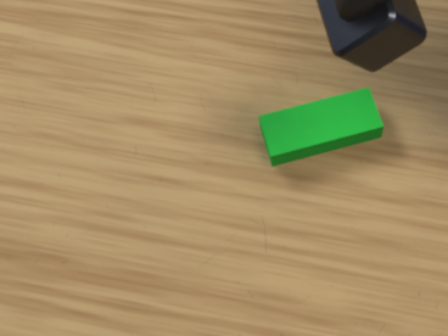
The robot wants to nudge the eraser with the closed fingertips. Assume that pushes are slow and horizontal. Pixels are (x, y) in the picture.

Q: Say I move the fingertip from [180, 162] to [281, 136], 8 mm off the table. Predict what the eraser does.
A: It slides along with almost no turn.
